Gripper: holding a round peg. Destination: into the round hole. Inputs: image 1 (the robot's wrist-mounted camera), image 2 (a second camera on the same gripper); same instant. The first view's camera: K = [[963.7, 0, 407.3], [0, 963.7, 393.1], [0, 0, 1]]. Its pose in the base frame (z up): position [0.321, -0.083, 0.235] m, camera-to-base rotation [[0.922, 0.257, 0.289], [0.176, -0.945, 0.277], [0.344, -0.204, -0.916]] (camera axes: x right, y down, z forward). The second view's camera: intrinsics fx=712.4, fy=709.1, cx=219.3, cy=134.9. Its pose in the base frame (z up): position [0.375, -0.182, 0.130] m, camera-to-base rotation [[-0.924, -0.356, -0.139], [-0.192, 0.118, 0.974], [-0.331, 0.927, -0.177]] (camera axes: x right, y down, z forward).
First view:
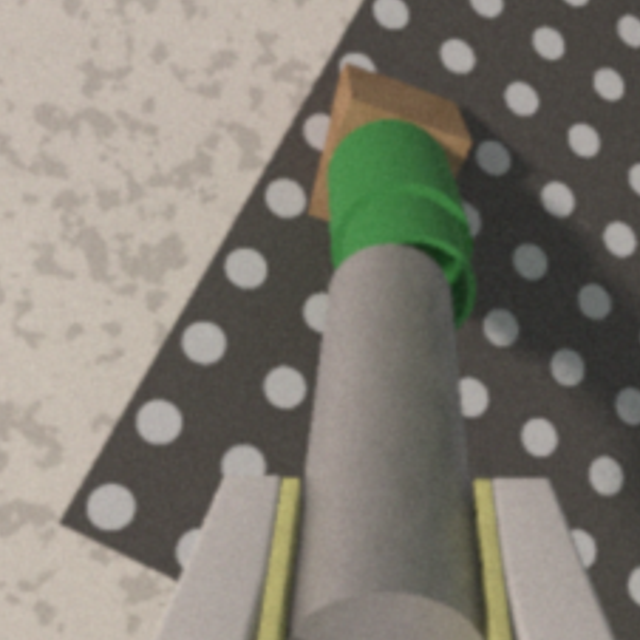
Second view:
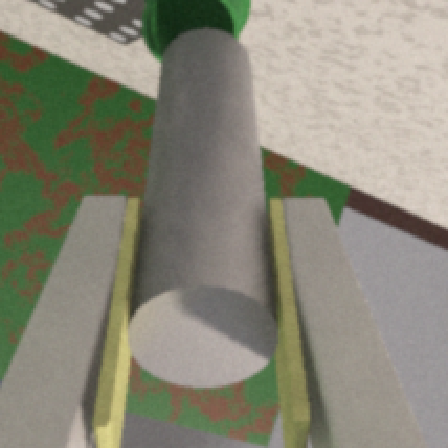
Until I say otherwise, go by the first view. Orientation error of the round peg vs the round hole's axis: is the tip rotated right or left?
Right
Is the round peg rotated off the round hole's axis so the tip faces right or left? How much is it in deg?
Right, 4 degrees
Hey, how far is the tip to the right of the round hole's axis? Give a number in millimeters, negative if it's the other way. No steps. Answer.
-3.9
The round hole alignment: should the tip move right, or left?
Right
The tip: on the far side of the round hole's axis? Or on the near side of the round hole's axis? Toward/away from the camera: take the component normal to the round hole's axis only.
Near side
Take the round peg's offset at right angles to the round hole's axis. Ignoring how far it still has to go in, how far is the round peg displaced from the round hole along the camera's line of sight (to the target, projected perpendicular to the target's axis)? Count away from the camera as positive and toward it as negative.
-5.9 mm
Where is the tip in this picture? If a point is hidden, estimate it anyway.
(389, 300)
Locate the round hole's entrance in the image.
(411, 294)
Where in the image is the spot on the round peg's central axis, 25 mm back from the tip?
(388, 380)
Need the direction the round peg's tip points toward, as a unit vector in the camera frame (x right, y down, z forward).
[-0.01, -0.55, 0.83]
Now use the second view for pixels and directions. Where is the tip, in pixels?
(206, 69)
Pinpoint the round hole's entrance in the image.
(190, 29)
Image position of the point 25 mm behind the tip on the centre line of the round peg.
(205, 129)
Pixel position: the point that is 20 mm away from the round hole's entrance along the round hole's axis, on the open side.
(180, 66)
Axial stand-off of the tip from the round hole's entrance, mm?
10.7 mm
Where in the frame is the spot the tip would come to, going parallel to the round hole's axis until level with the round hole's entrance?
(210, 50)
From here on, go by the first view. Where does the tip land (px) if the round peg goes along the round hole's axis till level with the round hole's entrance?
(384, 270)
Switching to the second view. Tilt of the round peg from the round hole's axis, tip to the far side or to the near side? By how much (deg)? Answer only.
Near side, 1 degree
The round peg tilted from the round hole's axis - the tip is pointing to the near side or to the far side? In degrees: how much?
Near side, 1 degree
